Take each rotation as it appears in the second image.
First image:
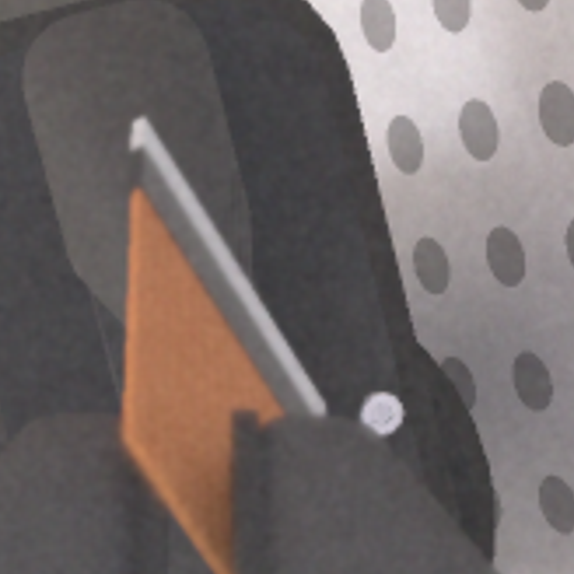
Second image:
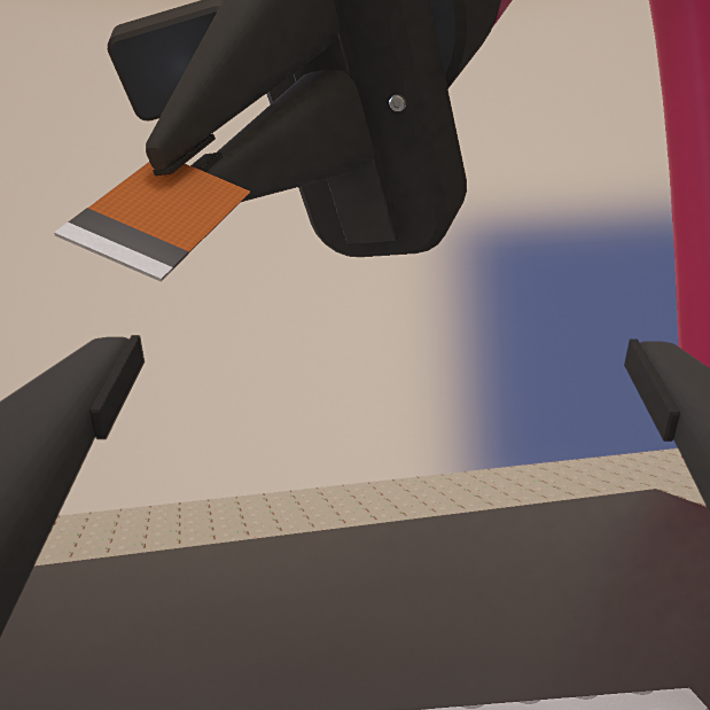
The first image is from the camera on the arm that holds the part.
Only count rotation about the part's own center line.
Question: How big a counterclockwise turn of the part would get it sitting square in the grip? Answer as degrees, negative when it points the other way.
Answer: 31

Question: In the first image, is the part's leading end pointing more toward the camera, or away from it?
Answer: away

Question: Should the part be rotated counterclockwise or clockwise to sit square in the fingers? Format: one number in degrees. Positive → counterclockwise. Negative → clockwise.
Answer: 31

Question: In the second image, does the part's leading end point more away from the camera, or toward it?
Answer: toward
